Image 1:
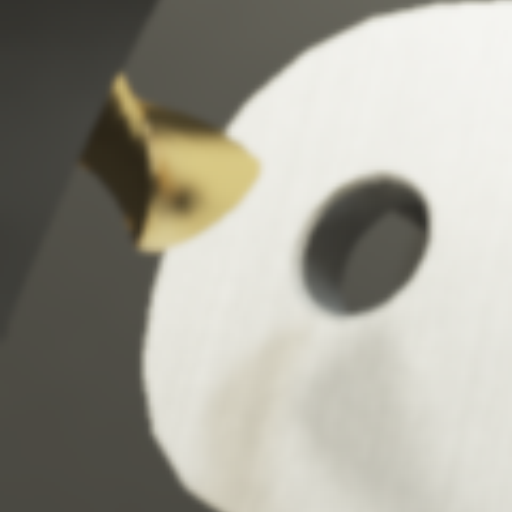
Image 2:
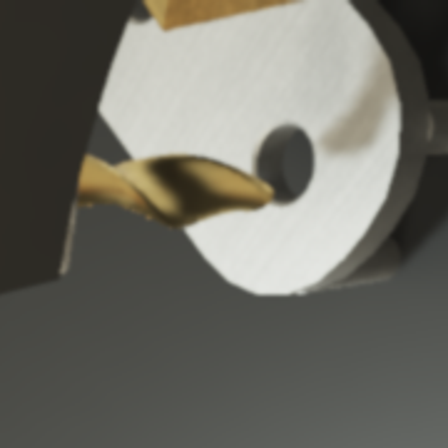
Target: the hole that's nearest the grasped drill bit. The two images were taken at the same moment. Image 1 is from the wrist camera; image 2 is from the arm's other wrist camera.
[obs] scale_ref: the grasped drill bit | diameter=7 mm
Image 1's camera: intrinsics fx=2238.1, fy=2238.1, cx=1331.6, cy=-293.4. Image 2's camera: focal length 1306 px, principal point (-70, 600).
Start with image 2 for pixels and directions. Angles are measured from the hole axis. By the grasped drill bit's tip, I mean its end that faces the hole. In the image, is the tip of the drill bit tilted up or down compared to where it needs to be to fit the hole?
down
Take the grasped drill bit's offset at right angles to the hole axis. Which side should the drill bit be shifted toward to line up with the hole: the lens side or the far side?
the far side
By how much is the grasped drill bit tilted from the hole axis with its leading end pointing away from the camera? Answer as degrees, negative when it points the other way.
-5.2
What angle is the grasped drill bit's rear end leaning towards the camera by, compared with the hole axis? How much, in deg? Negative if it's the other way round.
-5.2
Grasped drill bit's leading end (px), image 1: (203, 203)
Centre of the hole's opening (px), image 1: (361, 244)
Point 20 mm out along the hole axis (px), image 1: (134, 119)
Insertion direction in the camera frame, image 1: [0.19, 0.51, 0.84]
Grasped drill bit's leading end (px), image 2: (248, 196)
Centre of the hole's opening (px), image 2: (282, 164)
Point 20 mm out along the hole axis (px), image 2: (140, 175)
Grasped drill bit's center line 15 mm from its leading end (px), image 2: (127, 188)
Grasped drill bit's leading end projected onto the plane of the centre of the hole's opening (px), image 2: (305, 190)
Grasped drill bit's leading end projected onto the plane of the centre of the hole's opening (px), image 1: (295, 251)
